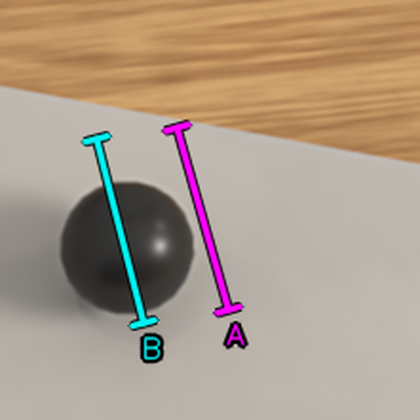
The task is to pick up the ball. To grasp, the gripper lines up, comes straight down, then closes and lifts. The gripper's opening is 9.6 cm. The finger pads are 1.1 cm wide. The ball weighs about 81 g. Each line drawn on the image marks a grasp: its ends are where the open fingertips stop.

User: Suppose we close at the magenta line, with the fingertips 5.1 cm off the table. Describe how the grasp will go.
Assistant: The fingers miss it, and close on air.
